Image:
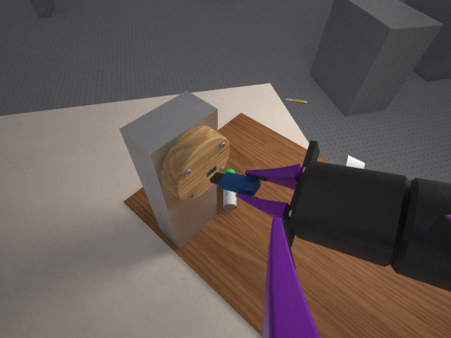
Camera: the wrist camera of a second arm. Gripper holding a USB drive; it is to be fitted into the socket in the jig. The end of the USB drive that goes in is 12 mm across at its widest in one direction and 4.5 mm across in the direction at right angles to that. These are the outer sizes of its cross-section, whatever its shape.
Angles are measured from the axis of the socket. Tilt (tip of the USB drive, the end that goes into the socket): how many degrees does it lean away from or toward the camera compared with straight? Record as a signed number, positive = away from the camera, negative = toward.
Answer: 12°

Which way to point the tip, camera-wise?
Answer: Toward the camera.

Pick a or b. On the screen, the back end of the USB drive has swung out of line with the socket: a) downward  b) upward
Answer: b

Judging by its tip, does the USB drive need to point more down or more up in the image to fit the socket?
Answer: up

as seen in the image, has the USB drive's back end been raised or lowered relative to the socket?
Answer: it's been raised.

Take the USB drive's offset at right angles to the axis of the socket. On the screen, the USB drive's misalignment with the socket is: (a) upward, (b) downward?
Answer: (b) downward

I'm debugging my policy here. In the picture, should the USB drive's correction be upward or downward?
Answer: Upward

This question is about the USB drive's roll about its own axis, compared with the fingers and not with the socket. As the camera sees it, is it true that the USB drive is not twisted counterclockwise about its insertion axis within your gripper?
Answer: Yes

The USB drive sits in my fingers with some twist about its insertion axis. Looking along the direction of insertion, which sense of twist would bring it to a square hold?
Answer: Counterclockwise

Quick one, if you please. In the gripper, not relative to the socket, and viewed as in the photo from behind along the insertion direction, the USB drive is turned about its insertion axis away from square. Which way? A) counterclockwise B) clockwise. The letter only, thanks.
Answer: B
